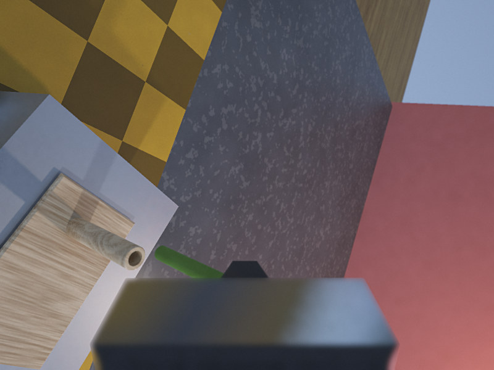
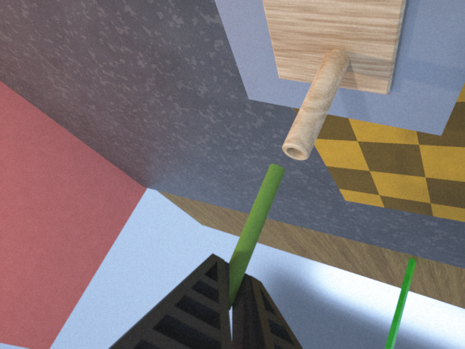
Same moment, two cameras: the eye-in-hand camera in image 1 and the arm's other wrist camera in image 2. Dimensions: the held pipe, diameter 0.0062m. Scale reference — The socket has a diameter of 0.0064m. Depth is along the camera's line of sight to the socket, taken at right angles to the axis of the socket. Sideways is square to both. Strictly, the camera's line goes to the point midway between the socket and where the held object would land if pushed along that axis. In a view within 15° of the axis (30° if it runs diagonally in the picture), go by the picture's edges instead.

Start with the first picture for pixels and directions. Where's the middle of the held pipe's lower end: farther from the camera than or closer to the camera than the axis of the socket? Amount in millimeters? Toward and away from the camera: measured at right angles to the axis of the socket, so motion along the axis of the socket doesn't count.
6.4 mm farther
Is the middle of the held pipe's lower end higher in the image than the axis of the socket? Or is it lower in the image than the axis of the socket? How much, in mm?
6.5 mm higher
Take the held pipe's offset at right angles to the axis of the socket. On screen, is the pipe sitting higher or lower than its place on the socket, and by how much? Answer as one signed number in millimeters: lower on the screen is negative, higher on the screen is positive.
+6.5 mm
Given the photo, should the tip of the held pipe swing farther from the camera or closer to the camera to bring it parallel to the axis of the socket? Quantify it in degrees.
2.8 degrees closer
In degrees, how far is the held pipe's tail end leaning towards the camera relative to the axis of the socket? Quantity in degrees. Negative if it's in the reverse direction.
2.8
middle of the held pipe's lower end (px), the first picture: [160, 252]
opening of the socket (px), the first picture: [135, 258]
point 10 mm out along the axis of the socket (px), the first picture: [150, 266]
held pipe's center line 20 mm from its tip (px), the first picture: [193, 268]
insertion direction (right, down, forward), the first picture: [-0.79, -0.19, 0.58]
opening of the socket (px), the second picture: [294, 152]
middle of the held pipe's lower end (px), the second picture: [277, 168]
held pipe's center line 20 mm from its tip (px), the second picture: [258, 215]
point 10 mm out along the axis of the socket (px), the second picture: [284, 176]
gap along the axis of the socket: 4.7 mm
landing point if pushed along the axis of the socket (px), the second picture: [282, 158]
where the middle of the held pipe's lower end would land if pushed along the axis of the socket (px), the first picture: [153, 249]
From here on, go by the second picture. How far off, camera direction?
8.5 mm too far from the camera.
